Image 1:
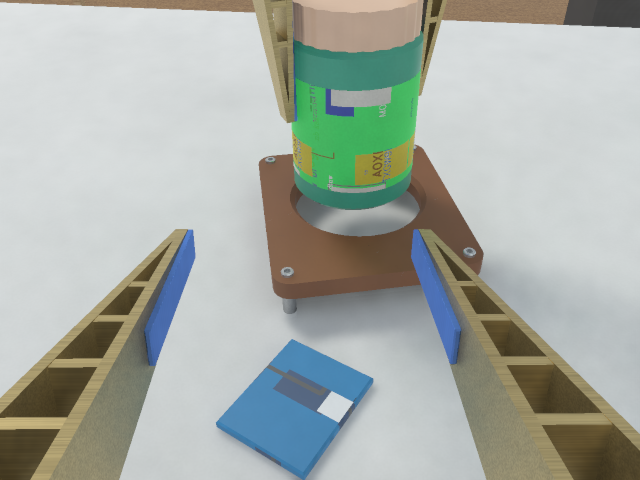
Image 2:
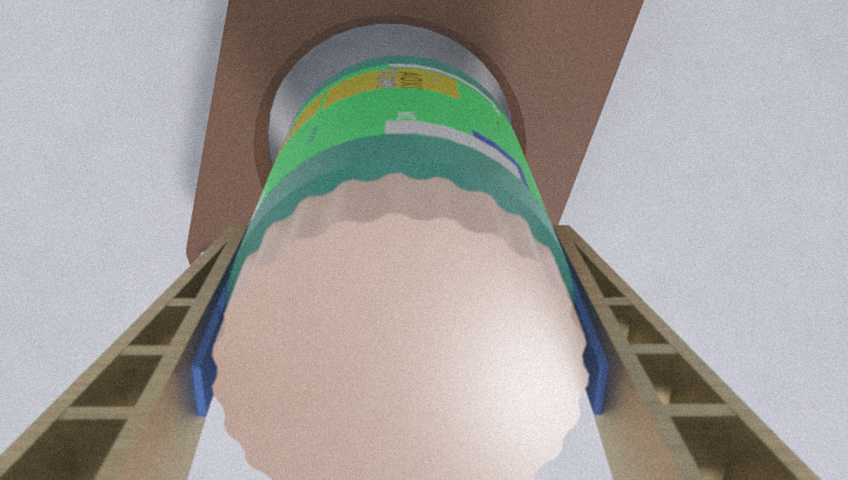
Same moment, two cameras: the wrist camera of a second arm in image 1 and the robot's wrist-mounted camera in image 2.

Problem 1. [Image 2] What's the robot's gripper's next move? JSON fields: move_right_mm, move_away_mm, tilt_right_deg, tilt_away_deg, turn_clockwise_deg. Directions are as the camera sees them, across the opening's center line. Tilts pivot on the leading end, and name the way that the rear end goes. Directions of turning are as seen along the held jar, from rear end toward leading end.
{"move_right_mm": -2.2, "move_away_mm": -0.8, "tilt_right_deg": 0, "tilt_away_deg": 0, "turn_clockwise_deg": 0}
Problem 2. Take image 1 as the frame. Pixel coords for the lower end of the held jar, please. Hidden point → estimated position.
(352, 179)
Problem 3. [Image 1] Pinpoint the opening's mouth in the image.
(357, 194)
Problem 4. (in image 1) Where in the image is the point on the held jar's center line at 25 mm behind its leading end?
(353, 123)
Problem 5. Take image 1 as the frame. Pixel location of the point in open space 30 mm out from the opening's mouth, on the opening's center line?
(359, 129)
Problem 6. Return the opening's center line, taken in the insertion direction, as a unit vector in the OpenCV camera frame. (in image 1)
[0.02, 0.79, 0.61]
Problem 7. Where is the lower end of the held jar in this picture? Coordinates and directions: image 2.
(401, 170)
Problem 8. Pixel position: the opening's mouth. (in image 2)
(390, 153)
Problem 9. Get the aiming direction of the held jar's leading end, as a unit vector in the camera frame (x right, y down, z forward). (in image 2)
[-0.02, -0.43, 0.90]
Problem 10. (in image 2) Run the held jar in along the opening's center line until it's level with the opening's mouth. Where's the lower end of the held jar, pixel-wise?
(401, 157)
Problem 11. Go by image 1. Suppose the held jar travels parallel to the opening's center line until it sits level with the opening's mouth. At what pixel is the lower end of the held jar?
(352, 195)
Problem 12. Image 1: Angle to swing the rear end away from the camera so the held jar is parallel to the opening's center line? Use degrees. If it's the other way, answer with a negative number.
0
